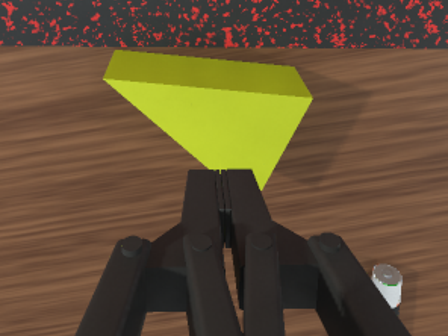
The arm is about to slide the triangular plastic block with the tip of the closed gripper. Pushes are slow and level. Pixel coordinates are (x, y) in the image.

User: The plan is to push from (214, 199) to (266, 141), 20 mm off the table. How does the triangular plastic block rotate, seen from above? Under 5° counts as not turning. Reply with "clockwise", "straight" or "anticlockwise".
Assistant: anticlockwise
